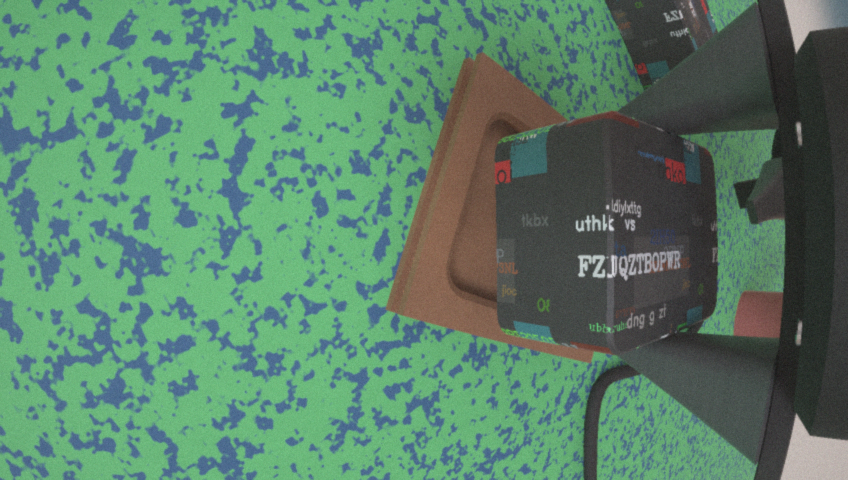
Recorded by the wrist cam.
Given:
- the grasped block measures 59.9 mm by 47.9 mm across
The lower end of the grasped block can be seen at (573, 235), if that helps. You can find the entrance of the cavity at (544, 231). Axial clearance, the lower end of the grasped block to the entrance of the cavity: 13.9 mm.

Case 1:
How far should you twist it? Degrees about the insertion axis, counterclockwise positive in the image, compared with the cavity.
-19

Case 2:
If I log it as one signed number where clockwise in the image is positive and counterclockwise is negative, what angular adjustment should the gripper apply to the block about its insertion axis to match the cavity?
19°

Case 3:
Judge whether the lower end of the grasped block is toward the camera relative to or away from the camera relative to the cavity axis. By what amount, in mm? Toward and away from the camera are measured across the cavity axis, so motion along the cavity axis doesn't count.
Toward, 4.0 mm

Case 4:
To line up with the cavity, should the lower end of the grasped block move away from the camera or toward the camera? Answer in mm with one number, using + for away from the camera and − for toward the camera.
4.0

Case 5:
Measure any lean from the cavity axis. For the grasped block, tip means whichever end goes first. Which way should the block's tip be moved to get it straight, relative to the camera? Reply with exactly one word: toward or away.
toward

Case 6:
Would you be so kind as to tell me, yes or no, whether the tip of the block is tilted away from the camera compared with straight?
Yes

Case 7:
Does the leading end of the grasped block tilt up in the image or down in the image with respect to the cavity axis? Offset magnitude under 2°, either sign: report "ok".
Down
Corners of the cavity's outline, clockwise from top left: (496, 110), (609, 195), (578, 329), (446, 284)
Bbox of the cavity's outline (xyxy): [446, 110, 609, 329]
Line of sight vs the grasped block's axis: 52°
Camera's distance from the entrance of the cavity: 13.9 cm
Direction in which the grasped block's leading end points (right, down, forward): [-0.57, 0.02, 0.82]
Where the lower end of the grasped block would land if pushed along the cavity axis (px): (535, 233)
